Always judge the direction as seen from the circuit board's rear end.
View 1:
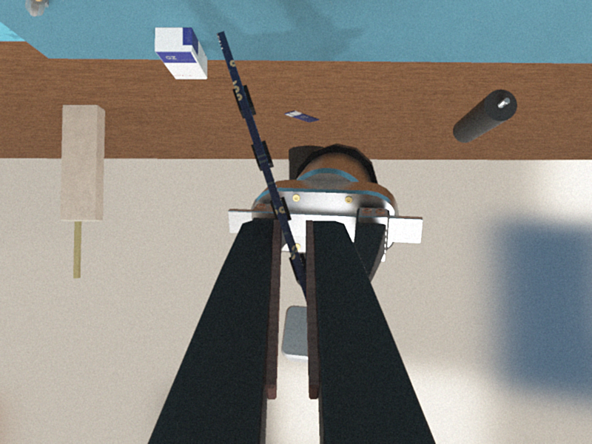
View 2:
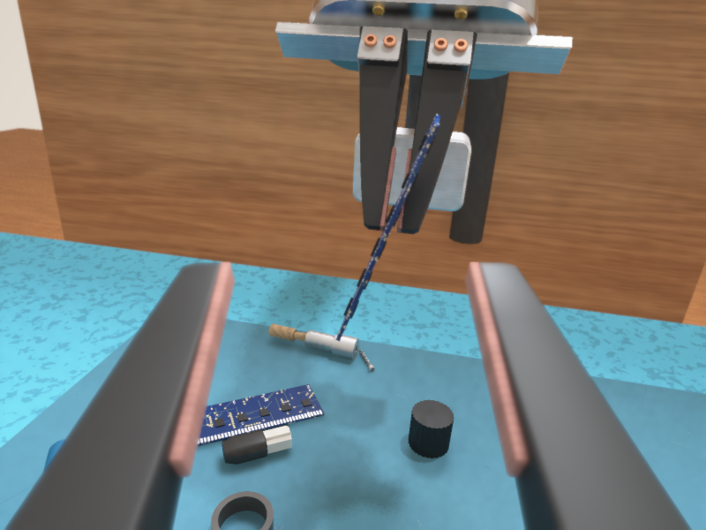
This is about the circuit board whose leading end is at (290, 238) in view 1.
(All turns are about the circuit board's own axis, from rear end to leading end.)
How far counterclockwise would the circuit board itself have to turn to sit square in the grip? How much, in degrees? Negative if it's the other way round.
-19

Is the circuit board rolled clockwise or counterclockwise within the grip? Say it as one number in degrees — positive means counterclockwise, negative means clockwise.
19
